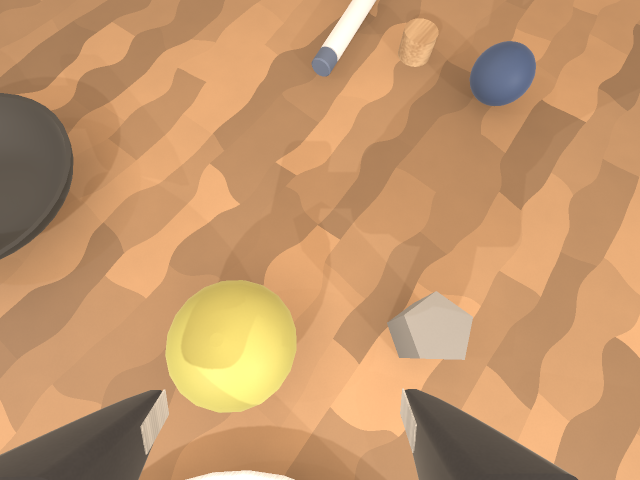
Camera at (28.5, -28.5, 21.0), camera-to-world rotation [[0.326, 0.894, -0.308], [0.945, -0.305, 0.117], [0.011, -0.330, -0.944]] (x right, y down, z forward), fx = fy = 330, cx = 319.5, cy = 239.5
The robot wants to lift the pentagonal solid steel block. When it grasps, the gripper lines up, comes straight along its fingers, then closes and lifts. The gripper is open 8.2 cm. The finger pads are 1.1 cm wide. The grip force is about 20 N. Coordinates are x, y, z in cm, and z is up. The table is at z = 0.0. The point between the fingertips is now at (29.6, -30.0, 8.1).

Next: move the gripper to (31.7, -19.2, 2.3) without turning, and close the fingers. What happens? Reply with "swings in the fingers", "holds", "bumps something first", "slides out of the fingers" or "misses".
bumps something first

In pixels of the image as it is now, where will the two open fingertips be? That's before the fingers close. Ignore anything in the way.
(422, 355) and (574, 355)

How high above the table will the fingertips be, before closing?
2.3 cm

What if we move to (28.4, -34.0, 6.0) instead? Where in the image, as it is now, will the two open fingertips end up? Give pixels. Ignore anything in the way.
(86, 400) and (287, 399)

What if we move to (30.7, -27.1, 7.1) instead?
(261, 400) and (476, 399)

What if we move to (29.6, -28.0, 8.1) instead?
(223, 381) and (450, 380)

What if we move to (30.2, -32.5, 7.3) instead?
(111, 441) and (339, 439)
